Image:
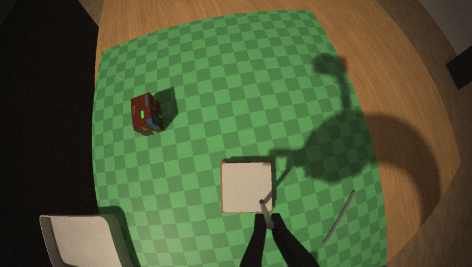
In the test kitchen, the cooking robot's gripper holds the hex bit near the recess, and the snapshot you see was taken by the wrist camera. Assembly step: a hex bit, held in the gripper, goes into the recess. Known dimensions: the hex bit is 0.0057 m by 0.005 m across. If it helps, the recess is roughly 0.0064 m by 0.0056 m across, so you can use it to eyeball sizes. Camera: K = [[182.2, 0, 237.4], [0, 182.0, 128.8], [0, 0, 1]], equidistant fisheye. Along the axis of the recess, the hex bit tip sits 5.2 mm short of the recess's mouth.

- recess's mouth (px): [262, 201]
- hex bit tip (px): [262, 205]
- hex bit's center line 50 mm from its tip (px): [266, 216]
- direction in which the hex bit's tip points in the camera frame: [0.07, 0.24, 0.97]
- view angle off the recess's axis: 12 degrees
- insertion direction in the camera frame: [-0.01, 0.25, 0.97]
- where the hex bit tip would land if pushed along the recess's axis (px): [262, 204]
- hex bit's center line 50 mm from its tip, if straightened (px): [271, 215]
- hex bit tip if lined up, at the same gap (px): [262, 202]
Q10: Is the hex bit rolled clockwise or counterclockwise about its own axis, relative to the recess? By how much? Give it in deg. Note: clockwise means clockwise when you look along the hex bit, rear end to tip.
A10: Hard to tell from this view: probably between 29 degrees clockwise and 18 degrees counterclockwise. A closer look or another angle would help.
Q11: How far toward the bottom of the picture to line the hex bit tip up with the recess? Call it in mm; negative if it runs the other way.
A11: -4
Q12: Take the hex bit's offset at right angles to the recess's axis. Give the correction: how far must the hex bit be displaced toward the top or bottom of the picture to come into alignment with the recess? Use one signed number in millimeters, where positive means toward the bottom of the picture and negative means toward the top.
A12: -4 mm
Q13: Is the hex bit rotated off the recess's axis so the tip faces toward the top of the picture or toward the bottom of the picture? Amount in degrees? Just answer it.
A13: up, 1 degree
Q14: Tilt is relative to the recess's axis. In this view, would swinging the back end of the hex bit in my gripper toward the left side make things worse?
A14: Yes
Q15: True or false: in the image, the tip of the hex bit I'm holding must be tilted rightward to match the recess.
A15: False
